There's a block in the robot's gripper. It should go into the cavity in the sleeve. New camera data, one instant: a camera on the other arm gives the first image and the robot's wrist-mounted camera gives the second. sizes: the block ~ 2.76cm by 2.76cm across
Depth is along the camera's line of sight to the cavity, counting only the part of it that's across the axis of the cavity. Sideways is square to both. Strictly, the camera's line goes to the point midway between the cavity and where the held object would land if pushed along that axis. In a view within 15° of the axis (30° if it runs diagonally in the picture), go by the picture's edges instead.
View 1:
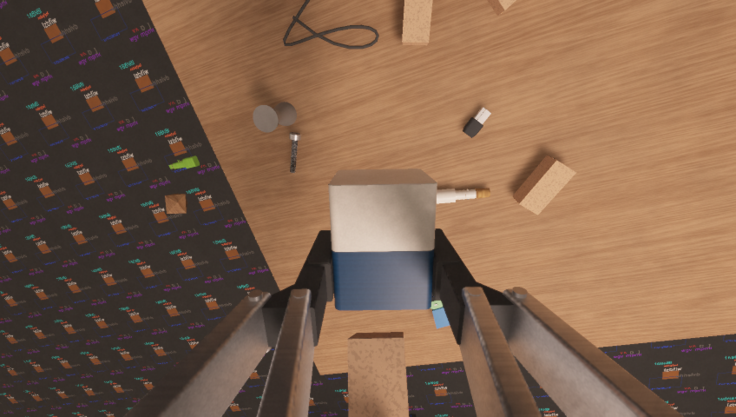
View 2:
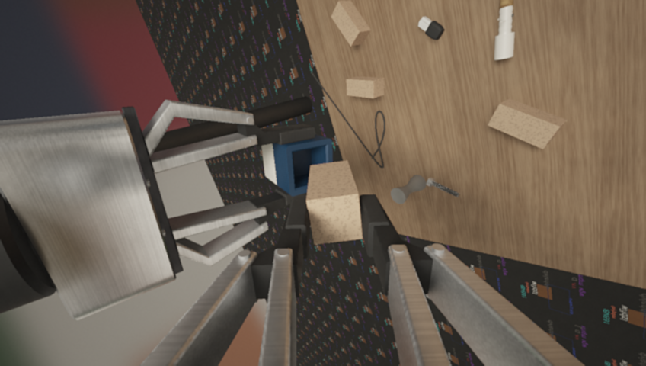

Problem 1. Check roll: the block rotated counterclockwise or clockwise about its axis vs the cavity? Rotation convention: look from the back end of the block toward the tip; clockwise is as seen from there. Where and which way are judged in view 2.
counterclockwise
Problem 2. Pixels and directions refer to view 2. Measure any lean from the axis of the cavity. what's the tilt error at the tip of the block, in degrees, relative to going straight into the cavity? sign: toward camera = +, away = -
-28°
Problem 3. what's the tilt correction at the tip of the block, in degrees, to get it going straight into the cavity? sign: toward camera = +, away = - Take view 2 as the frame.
+28°
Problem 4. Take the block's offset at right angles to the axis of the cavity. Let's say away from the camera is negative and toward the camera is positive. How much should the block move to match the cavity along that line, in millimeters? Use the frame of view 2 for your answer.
+1.1 mm
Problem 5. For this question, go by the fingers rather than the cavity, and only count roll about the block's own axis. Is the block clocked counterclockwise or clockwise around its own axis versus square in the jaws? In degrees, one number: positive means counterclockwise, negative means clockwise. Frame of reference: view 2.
6
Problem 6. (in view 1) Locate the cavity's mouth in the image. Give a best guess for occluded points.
(381,285)
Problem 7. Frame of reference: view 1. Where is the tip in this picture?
(377,334)
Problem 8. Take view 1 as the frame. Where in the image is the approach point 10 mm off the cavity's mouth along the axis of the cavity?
(381,302)
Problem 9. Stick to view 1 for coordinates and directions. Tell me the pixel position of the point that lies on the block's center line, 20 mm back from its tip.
(379,376)
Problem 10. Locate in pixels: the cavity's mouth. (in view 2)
(311,167)
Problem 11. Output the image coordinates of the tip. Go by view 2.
(331,180)
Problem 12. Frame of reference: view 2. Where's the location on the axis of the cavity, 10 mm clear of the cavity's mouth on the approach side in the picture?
(317,170)
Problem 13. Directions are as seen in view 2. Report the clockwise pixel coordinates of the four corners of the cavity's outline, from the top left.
(293,152), (326,146), (327,180), (296,189)
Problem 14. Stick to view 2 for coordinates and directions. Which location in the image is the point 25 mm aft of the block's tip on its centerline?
(332,193)
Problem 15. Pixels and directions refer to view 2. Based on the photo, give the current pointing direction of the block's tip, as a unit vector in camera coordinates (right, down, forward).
[0.00, -0.38, 0.93]
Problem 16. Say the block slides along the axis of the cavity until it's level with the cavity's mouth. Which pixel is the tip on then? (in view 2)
(311,169)
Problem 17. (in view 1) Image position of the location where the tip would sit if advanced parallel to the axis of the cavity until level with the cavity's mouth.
(377,285)
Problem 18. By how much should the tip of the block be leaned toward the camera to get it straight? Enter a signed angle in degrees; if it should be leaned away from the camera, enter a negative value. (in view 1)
32°
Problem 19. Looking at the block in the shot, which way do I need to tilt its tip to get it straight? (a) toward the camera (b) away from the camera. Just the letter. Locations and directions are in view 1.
a
